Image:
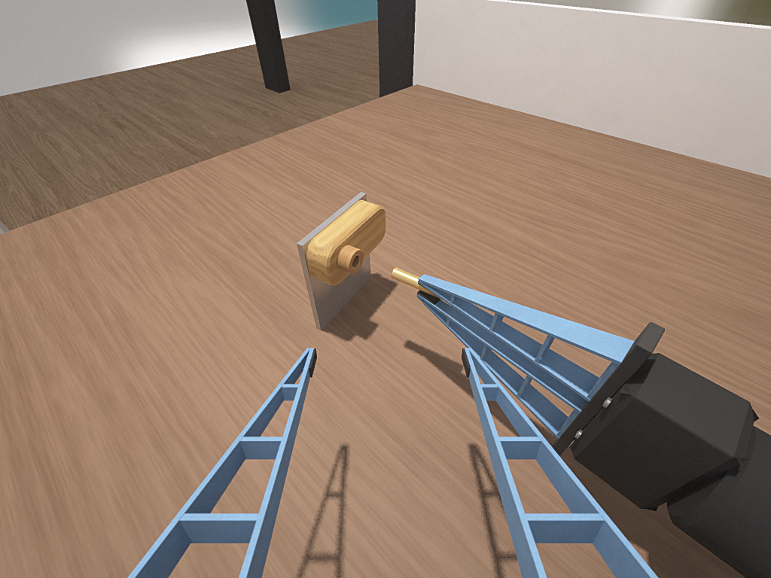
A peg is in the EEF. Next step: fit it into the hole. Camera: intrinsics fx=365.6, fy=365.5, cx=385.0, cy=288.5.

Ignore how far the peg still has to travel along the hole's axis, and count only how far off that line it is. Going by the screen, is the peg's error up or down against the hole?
The error is up on the screen.
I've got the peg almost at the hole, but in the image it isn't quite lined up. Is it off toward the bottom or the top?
top
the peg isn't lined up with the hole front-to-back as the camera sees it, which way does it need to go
forward, toward the camera
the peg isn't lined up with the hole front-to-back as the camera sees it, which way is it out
back, away from the camera
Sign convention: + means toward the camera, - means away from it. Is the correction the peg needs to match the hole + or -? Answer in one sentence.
The correction is +.
